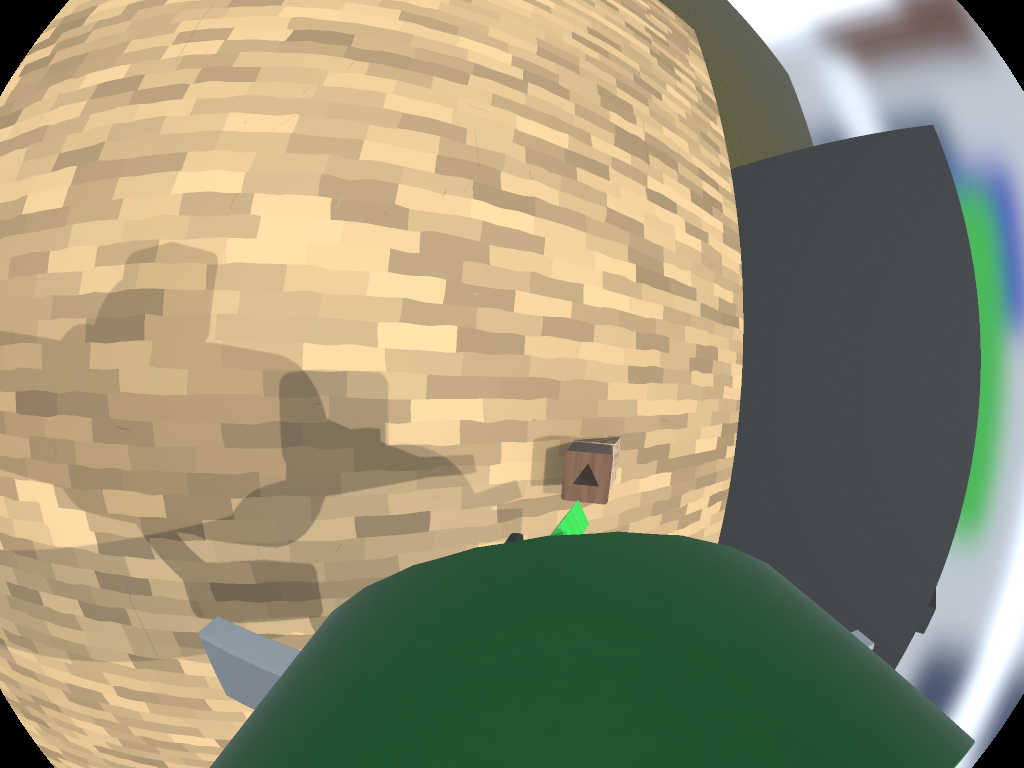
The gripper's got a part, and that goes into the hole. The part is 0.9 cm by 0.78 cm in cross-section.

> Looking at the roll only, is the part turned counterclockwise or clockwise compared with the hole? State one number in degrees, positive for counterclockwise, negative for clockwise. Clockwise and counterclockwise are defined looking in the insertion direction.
0
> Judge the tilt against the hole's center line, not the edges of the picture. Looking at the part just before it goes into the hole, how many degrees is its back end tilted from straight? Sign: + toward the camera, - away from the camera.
-6°
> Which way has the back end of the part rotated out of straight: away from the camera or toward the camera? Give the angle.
Away from the camera, 6°
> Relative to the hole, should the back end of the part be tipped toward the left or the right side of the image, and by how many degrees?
Toward the right side, 8 degrees
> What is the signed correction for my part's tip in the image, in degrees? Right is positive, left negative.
-8°
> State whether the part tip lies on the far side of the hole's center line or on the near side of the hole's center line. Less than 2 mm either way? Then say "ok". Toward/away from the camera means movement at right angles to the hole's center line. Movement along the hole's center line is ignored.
Far side
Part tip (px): (576, 514)
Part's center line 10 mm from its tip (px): (567, 527)
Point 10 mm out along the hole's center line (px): (584, 484)
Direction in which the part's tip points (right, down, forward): [0.42, -0.10, 0.90]
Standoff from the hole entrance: 34.7 mm
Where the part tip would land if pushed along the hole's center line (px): (585, 484)
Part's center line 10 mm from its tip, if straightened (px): (573, 525)
